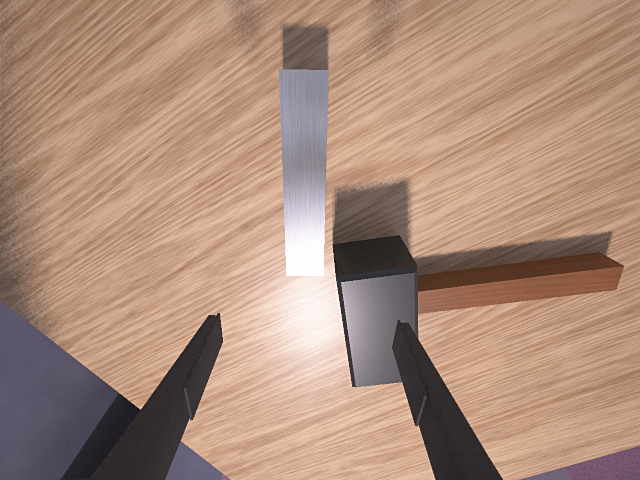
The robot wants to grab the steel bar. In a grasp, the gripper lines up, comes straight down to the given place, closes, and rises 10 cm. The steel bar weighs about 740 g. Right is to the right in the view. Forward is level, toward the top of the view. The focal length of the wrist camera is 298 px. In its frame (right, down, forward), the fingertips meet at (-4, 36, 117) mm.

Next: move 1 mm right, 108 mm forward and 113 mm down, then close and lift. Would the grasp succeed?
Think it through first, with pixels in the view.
Open fingertips: (253, 44) and (371, 52)
Their height above the table: 10 mm
Way in: clear.
Between the pads: nothing. They close 4 mm to the side of it.
Answer: No.

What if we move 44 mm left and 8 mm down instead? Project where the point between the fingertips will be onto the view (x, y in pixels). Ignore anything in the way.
(204, 318)

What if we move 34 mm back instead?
(310, 390)

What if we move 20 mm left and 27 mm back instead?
(263, 378)

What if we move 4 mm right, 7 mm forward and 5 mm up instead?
(319, 326)
